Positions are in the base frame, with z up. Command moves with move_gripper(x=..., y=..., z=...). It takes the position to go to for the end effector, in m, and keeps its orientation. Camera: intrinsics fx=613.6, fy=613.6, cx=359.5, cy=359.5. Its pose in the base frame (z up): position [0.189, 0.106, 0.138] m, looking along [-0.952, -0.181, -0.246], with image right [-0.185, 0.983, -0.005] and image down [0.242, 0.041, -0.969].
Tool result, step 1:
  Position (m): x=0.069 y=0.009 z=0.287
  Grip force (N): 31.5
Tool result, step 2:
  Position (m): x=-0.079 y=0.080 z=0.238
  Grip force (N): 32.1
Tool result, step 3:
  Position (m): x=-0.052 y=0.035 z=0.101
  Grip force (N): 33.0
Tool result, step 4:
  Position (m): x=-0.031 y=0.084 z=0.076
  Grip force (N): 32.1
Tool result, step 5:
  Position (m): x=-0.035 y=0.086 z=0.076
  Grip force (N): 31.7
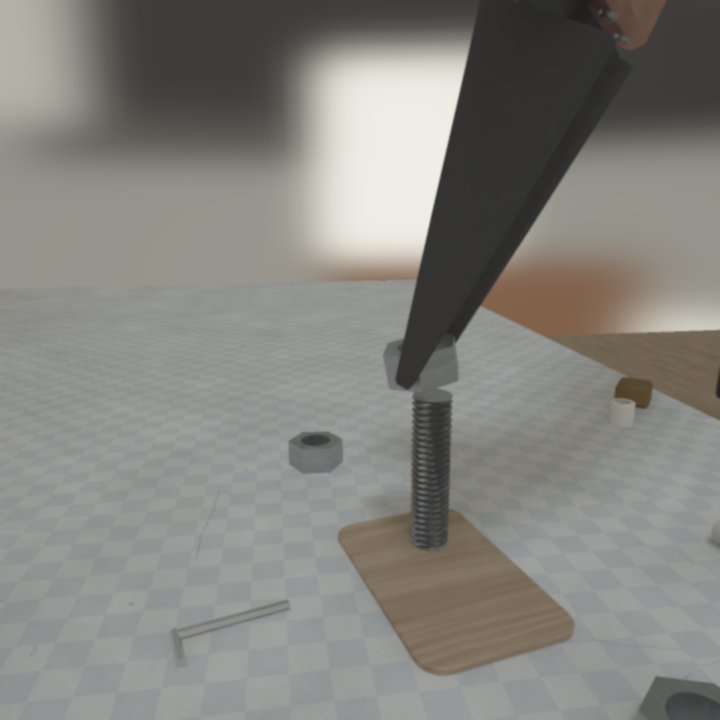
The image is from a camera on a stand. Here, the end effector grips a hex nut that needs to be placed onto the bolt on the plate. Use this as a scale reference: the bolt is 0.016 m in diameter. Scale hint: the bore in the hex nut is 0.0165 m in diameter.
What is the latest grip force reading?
31.7 N
